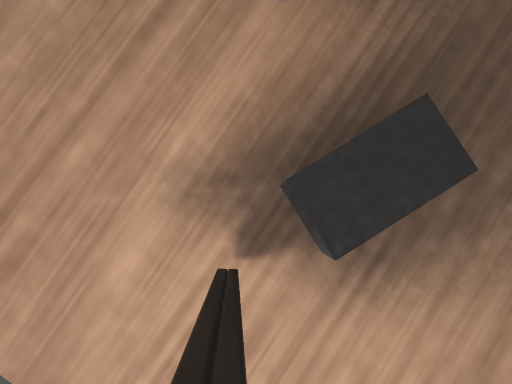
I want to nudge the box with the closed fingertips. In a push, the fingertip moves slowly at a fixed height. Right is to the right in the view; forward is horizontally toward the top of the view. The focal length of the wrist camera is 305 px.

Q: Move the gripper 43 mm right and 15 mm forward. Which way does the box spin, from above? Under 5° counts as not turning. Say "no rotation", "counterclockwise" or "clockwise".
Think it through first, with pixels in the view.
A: The push goes from (227, 276) to (333, 237).
In the view, it goes mostly right.
The center of mass is at (370, 178).
The push's line passes below the center of mass.
Pushing right, below the center of mass, turns it counterclockwise.
Answer: counterclockwise

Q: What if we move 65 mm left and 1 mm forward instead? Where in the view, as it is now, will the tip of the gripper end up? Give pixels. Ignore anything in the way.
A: (64, 274)

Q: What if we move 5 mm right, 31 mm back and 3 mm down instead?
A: (240, 351)
